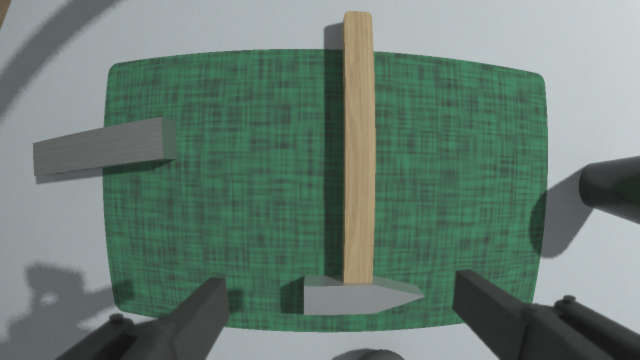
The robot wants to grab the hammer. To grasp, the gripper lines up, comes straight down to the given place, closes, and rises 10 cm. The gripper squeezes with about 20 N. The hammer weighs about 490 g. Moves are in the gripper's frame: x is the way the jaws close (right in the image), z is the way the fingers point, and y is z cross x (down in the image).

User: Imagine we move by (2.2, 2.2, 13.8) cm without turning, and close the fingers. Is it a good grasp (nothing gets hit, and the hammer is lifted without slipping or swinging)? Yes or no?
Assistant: Yes

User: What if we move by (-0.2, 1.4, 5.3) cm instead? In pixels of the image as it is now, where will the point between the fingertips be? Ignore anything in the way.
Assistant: (333, 284)

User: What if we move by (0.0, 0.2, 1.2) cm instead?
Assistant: (341, 292)

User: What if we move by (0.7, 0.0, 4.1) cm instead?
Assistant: (351, 266)

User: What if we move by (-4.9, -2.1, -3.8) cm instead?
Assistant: (181, 282)

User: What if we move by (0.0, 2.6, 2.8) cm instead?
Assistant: (339, 321)
